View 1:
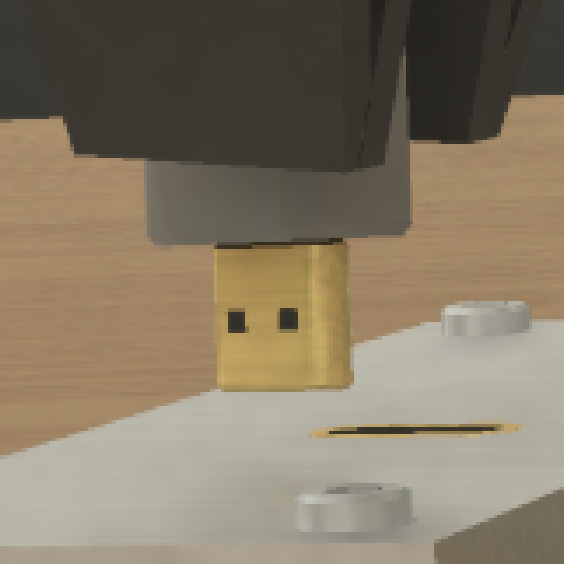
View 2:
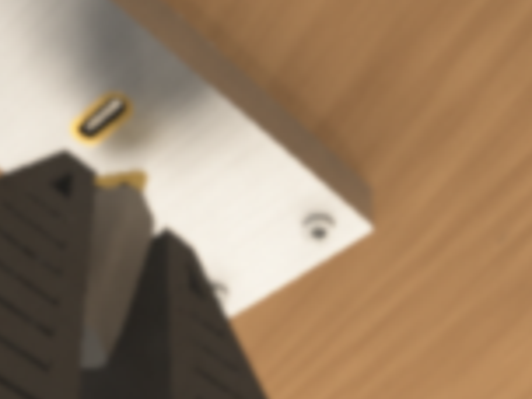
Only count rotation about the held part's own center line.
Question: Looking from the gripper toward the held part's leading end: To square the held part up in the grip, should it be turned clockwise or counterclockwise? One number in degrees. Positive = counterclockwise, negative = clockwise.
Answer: 28
